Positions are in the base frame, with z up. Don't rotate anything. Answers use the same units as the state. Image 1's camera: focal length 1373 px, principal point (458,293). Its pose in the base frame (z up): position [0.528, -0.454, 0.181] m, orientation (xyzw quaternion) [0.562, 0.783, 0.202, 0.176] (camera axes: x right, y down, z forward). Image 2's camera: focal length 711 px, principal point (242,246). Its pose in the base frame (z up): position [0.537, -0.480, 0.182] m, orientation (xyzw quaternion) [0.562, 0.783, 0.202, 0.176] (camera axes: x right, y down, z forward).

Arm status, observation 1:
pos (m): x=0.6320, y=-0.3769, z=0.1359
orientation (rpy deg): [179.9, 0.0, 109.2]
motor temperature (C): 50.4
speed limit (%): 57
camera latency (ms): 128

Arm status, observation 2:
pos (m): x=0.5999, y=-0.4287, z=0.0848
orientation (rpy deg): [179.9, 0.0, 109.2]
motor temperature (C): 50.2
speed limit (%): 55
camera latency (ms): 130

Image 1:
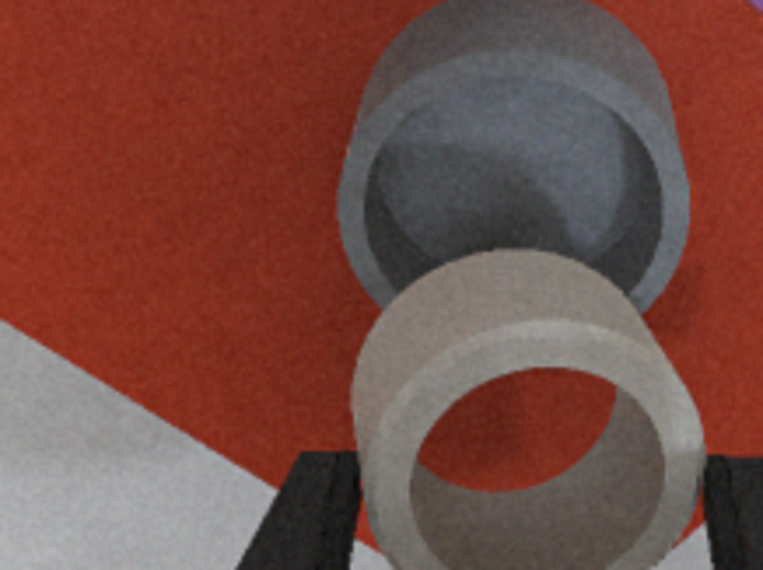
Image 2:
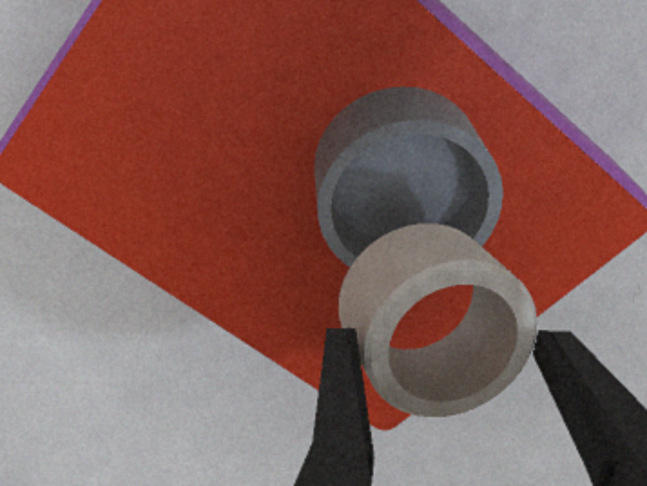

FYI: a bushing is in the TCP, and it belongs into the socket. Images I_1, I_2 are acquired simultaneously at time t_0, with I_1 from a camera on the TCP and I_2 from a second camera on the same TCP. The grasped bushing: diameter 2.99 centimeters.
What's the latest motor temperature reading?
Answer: 50.2 C
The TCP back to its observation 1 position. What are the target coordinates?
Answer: x=0.6320, y=-0.3769, z=0.1359
